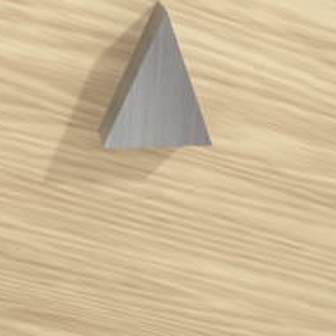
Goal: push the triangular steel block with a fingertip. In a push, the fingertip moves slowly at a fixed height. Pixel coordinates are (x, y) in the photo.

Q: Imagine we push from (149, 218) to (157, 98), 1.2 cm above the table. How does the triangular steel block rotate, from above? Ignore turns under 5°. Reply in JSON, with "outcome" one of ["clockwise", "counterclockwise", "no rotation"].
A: {"outcome": "no rotation"}

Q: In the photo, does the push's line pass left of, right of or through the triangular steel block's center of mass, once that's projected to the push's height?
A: Through it

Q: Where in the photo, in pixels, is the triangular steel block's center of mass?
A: (156, 95)

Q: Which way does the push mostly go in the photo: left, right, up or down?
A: up
